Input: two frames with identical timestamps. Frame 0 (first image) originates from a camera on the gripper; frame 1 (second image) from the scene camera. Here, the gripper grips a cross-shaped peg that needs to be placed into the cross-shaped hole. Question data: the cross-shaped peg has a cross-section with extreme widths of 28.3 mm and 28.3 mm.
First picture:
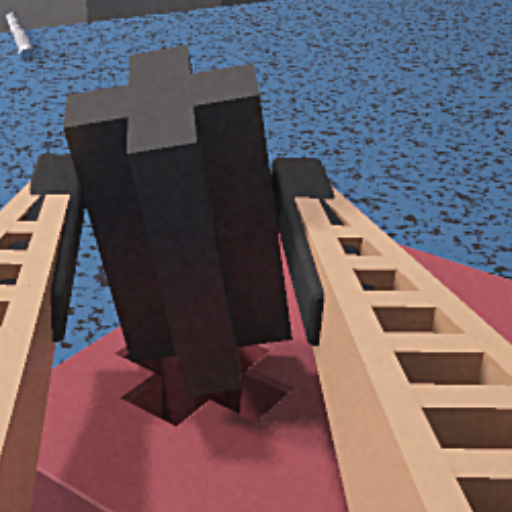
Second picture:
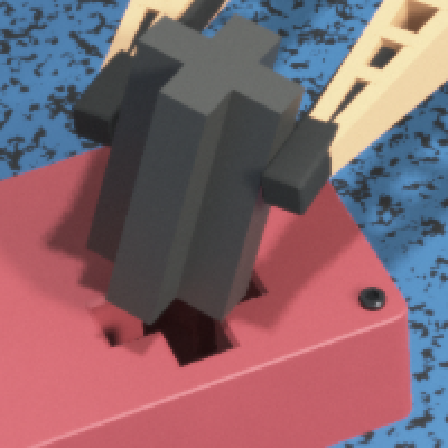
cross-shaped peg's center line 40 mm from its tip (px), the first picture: (170, 145)
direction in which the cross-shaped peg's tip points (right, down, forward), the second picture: [-0.16, 0.83, 0.54]
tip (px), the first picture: (209, 332)
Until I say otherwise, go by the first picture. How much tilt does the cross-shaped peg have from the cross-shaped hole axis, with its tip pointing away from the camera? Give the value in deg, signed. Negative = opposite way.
12
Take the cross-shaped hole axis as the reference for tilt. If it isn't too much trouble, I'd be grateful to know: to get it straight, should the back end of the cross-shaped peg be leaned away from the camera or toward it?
Away
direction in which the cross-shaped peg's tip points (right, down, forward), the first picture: [0.18, 0.78, 0.60]
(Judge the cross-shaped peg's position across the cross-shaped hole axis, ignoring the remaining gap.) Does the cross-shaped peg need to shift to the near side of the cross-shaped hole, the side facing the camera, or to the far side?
near
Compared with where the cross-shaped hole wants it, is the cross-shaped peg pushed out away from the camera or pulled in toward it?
Pushed out
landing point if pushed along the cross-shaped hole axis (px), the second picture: (168, 299)
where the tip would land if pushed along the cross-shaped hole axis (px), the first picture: (207, 367)
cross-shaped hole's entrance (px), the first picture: (203, 370)
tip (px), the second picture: (165, 270)
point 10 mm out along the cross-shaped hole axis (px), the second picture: (171, 259)
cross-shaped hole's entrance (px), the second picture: (175, 297)
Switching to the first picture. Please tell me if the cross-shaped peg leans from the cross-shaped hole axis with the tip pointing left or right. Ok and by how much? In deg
right, 11°
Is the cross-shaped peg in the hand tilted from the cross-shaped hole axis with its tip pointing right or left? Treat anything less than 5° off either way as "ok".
right
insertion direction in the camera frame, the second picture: [0.12, 0.80, 0.59]
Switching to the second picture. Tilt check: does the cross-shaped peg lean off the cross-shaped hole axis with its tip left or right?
left
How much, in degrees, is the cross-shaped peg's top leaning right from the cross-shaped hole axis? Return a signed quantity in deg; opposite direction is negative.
16
